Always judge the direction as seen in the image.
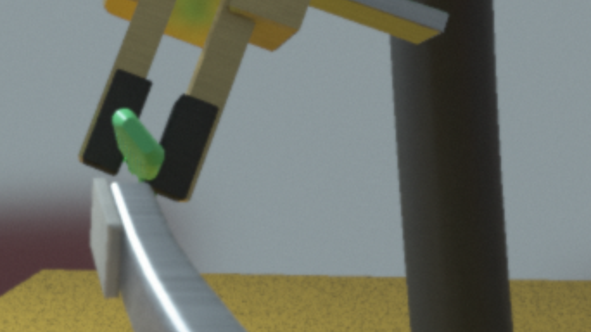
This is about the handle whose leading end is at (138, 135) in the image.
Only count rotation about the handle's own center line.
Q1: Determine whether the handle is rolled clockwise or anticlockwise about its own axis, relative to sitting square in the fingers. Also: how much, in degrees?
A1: Clockwise, 30°
